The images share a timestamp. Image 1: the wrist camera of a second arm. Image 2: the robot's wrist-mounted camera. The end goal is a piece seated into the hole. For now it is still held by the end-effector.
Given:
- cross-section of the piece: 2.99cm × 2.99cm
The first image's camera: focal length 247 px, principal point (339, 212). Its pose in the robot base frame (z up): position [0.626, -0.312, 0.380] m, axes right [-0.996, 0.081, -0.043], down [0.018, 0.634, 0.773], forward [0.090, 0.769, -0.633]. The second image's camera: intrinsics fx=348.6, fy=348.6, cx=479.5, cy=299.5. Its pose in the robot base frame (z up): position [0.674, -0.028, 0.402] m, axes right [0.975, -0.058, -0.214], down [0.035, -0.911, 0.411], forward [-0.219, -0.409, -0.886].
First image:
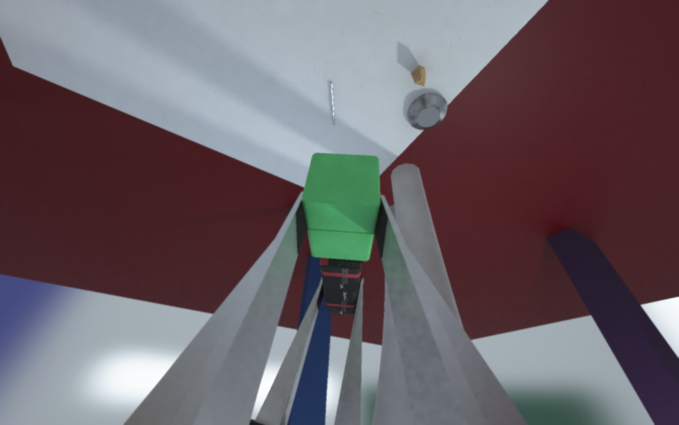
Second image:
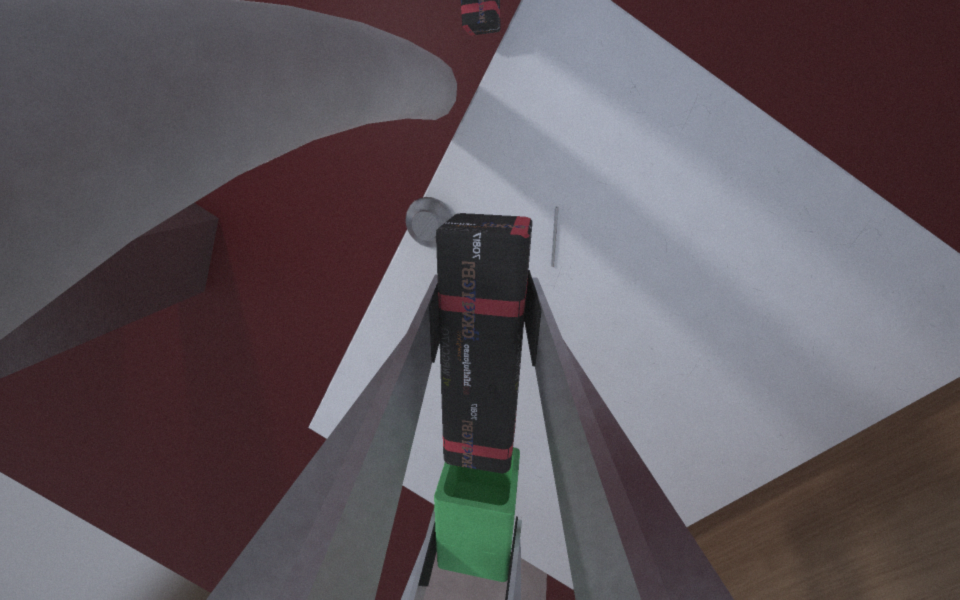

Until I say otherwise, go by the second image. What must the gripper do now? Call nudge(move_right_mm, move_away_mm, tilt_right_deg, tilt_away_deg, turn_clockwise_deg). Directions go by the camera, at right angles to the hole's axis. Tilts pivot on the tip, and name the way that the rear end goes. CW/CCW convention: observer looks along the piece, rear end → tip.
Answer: nudge(0.0, -0.2, 0, 0, 0)
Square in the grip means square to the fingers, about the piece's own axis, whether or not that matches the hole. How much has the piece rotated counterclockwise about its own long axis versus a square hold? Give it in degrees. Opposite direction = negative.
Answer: -8
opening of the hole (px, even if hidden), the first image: (342, 234)
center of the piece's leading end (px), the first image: (342, 249)
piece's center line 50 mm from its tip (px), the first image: (341, 278)
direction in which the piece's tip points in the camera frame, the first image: [0.00, -0.63, -0.78]
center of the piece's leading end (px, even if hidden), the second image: (481, 443)
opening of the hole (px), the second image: (480, 471)
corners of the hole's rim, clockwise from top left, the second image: (456, 442), (514, 451), (508, 507), (441, 494)
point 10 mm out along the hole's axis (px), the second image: (480, 457)
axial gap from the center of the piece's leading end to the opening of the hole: 18.9 mm
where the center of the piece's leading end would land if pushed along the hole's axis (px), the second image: (480, 471)
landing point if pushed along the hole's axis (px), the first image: (342, 234)
